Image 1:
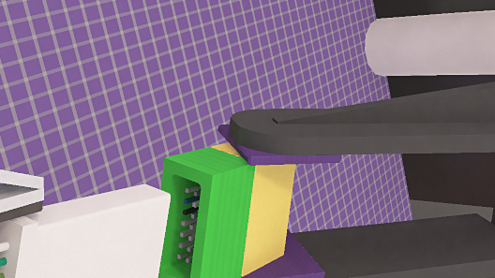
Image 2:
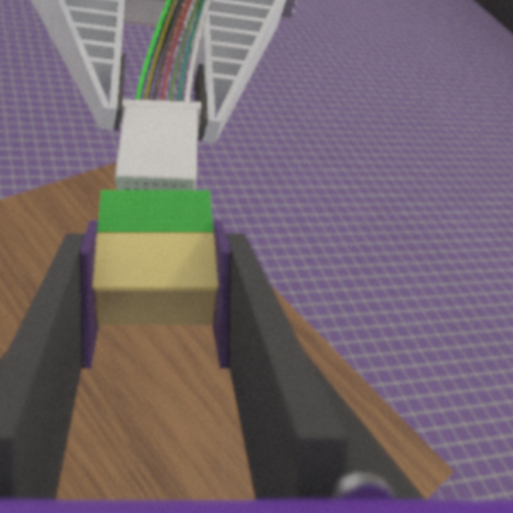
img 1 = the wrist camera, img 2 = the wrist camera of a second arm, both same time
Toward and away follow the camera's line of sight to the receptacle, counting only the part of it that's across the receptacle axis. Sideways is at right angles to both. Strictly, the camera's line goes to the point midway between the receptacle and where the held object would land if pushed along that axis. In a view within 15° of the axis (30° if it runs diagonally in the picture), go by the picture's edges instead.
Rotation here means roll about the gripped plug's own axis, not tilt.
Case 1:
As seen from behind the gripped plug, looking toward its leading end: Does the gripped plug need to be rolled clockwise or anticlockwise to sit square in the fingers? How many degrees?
9° anticlockwise
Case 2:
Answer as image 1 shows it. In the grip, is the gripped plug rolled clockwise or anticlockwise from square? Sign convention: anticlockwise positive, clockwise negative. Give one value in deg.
-9
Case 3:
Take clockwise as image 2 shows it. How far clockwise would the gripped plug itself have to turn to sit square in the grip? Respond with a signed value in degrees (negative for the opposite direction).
9
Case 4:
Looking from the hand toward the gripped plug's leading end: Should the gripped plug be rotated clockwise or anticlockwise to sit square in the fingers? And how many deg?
9° anticlockwise
